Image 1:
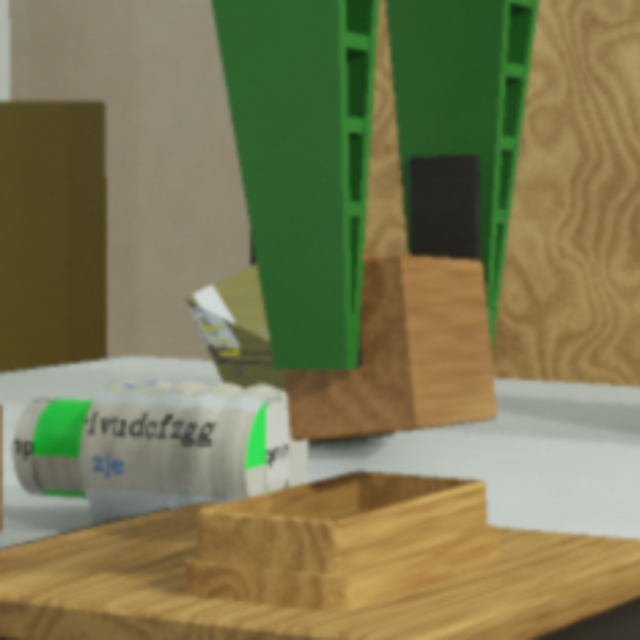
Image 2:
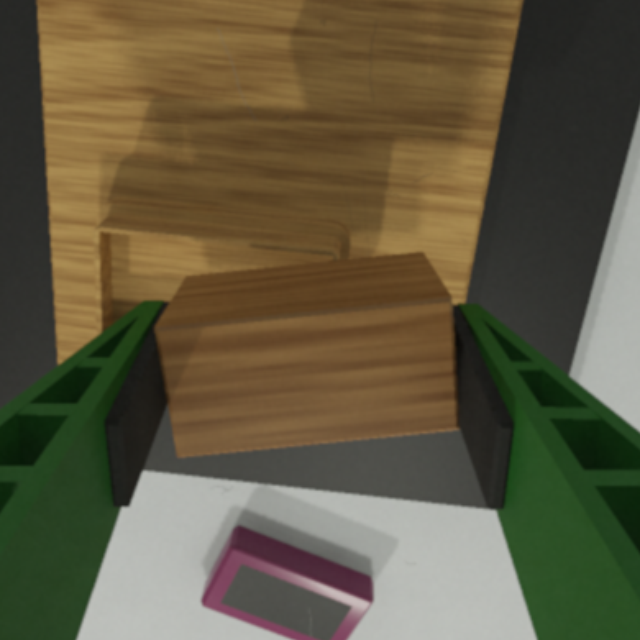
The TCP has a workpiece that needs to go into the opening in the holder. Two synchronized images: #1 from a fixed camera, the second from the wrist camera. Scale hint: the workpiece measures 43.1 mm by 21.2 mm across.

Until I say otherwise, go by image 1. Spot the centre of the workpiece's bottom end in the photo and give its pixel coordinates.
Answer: (398, 430)

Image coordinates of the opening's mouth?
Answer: (347, 494)

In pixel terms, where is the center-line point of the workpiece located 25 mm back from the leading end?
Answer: (384, 278)

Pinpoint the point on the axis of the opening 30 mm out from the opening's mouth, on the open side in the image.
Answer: (345, 302)

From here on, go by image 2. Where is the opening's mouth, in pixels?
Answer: (213, 298)

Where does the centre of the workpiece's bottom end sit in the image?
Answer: (310, 317)

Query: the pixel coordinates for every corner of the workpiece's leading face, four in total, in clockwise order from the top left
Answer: (190, 277), (419, 254), (426, 356), (206, 378)

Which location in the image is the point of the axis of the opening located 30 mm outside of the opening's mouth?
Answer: (175, 380)

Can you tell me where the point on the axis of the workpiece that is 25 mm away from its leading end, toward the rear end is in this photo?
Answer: (310, 374)

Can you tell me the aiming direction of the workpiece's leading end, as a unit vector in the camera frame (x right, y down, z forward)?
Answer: [-0.01, -0.25, 0.97]

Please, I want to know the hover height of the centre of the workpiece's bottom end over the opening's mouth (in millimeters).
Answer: 7.7 mm

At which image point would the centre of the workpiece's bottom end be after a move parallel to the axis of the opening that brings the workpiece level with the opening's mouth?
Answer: (313, 300)

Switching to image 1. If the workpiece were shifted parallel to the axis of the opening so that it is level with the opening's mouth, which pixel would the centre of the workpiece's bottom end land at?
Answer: (398, 477)

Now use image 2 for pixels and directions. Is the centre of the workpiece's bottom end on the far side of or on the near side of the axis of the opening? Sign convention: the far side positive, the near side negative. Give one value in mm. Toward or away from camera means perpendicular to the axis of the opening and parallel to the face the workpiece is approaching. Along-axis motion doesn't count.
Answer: -5.9

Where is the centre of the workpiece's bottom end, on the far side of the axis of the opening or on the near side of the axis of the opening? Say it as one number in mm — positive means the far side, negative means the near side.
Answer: -5.9

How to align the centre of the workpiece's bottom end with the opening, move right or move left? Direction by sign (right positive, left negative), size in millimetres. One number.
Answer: -18.8

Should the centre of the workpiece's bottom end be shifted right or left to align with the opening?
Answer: left

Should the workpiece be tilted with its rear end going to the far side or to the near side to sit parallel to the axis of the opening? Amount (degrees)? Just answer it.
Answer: far side, 8°

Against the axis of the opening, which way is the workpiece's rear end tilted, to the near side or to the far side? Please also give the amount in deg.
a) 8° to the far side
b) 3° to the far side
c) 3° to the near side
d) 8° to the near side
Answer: d

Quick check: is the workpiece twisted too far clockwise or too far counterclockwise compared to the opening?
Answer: counterclockwise

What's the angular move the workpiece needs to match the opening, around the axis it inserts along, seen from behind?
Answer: 11 degrees clockwise

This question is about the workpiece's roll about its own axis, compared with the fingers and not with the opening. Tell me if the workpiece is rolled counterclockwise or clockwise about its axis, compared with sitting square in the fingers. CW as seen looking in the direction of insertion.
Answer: counterclockwise

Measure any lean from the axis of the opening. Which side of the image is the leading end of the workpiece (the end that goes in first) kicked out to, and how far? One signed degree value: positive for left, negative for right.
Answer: 2°
